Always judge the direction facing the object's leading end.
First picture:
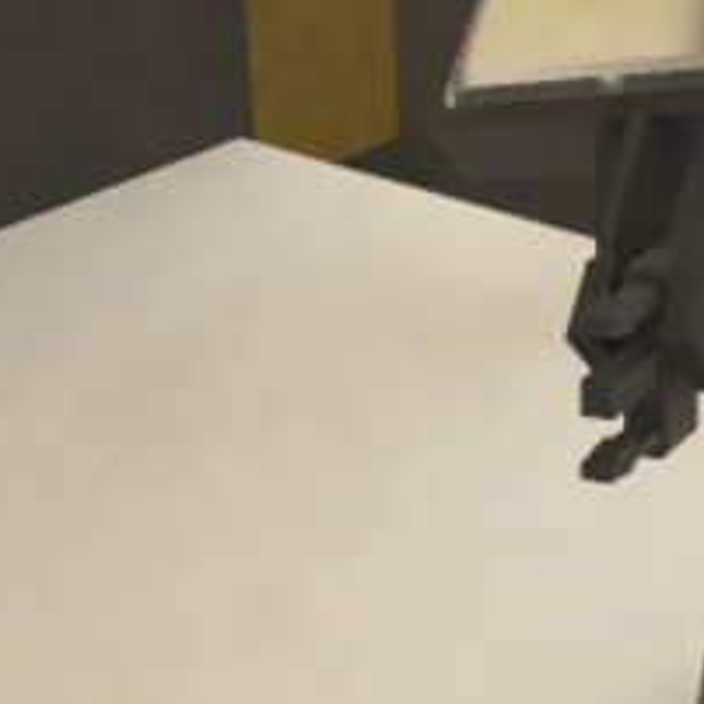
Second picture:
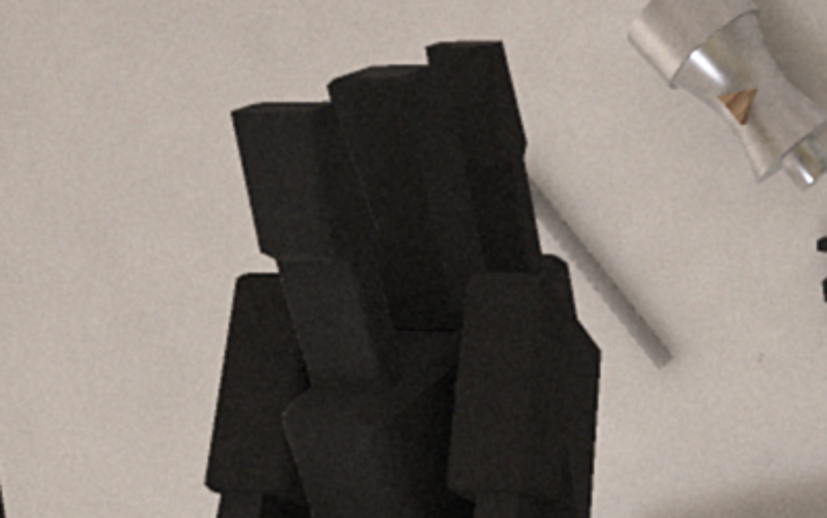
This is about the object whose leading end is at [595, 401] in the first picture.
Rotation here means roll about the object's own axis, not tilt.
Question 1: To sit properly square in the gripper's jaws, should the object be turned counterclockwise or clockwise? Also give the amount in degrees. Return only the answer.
Counterclockwise, 9°
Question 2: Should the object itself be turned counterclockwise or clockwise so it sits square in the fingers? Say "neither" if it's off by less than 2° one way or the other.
Counterclockwise
